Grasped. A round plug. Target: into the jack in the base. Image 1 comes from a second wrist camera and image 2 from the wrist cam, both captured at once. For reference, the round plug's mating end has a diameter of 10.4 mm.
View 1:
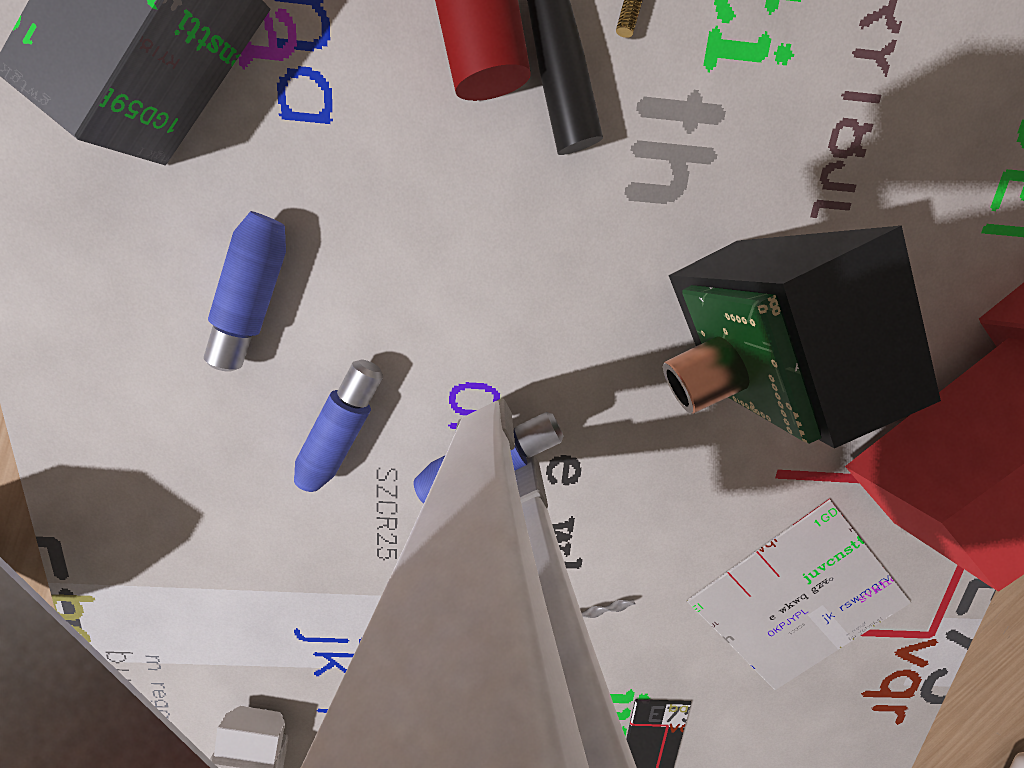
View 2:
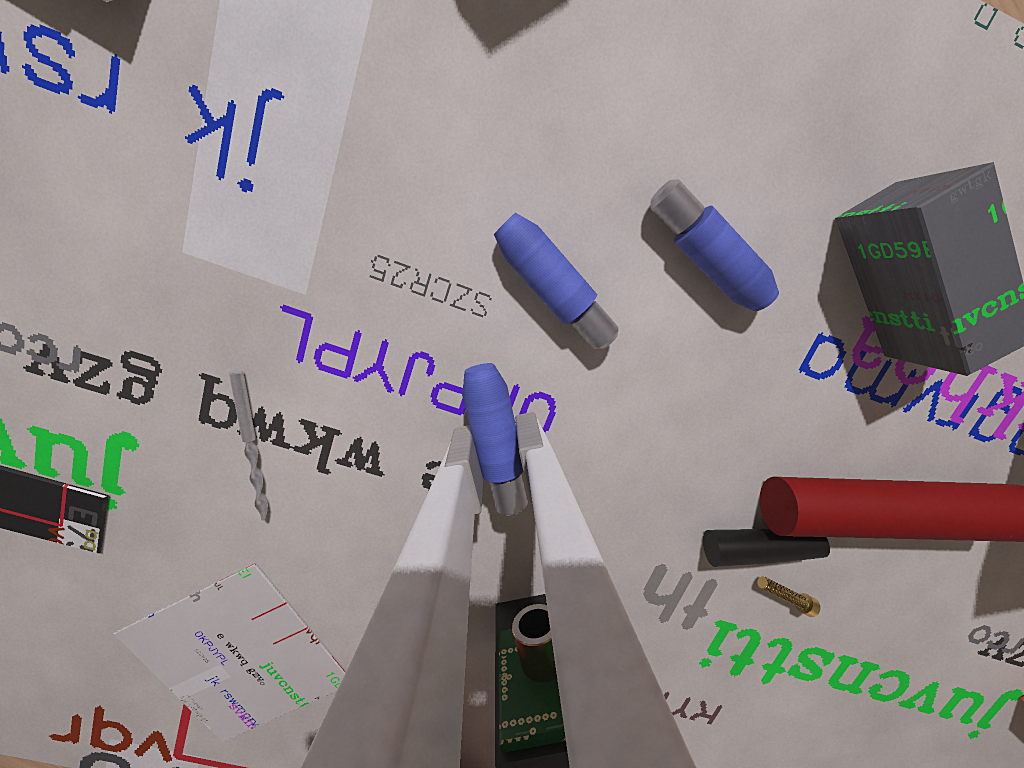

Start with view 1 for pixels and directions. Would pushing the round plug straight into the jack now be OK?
No. Shift the round plug 5 mm down in the image and 12 mm closer to the camera. Then guide it straight in.
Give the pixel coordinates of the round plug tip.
[558, 424]
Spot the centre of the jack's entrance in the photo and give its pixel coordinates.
[677, 388]
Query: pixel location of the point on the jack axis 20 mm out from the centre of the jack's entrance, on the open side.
[609, 420]
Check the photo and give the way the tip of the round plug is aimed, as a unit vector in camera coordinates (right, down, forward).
[0.89, -0.44, -0.10]
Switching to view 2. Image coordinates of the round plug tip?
[512, 509]
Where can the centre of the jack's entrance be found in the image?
[535, 623]
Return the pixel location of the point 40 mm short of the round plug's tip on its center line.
[485, 393]
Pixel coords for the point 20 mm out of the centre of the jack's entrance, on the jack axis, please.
[523, 571]
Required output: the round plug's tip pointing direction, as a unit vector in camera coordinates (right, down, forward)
[0.20, 0.94, 0.28]
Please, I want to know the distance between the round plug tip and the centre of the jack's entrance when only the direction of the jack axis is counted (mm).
33 mm
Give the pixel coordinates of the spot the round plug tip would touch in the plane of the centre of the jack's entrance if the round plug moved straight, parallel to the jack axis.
[532, 592]
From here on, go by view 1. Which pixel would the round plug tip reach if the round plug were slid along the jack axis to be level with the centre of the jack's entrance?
[659, 375]
